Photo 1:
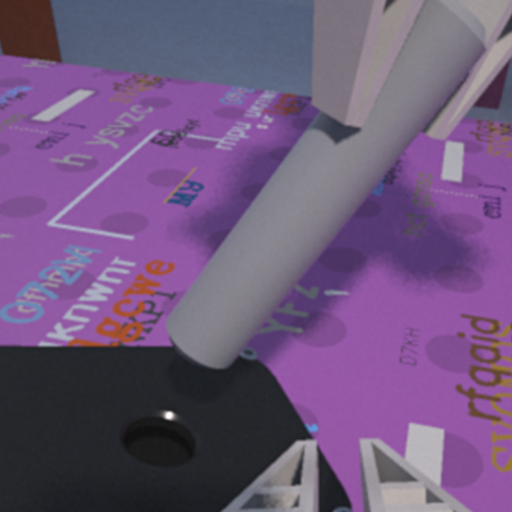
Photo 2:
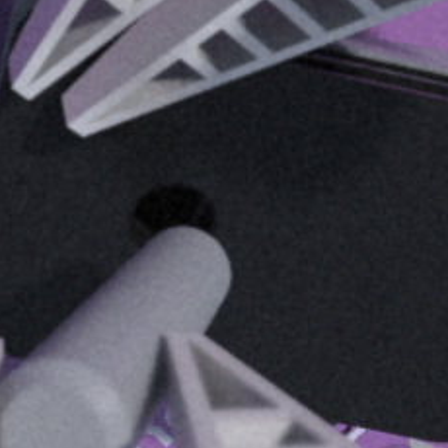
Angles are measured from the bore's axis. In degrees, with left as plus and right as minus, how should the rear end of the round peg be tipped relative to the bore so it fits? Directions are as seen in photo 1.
+18.5°

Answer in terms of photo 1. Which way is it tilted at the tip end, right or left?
left

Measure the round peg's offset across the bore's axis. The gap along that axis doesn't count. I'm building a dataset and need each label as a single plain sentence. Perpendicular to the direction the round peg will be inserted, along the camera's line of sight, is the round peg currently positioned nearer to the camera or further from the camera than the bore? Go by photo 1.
It is positioned nearer to the camera.

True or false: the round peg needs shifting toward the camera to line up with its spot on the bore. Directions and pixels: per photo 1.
False

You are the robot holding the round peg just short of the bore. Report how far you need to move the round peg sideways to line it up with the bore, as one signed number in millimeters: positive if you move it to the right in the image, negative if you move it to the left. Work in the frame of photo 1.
-1 mm

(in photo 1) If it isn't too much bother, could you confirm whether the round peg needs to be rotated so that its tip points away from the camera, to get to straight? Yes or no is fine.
Yes

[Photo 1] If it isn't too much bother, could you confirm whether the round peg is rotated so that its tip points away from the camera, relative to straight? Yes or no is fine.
No
